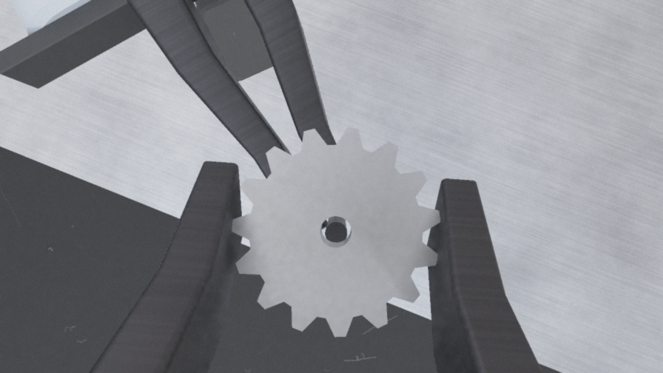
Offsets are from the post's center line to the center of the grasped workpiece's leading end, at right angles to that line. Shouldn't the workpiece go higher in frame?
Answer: No
